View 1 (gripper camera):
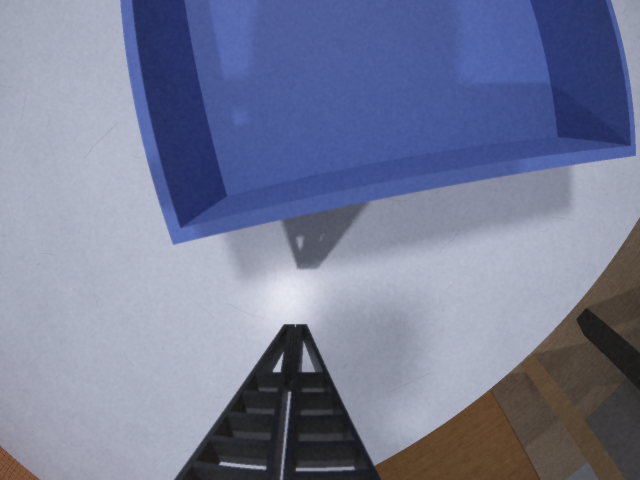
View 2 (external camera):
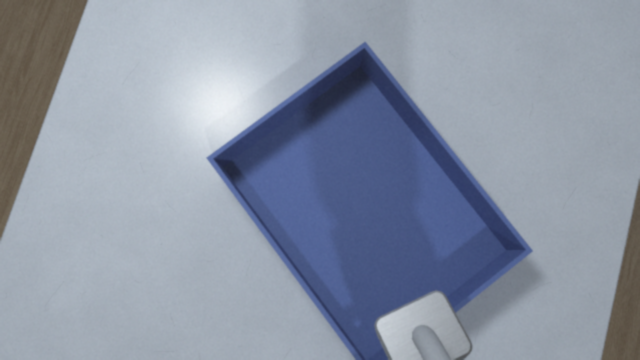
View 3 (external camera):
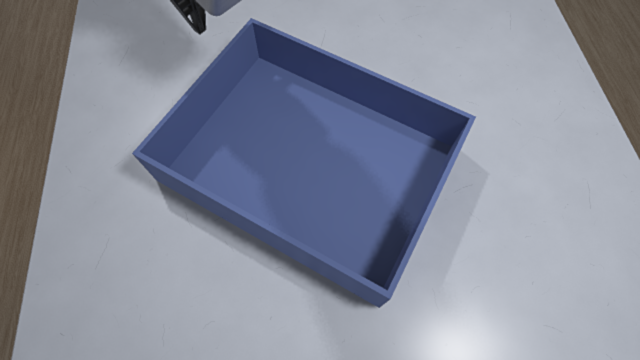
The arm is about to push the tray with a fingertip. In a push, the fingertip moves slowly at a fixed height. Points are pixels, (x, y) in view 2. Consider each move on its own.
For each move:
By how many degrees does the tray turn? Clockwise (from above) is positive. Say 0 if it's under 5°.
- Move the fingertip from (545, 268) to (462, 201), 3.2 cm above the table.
-12
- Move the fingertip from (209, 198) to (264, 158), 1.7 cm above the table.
16
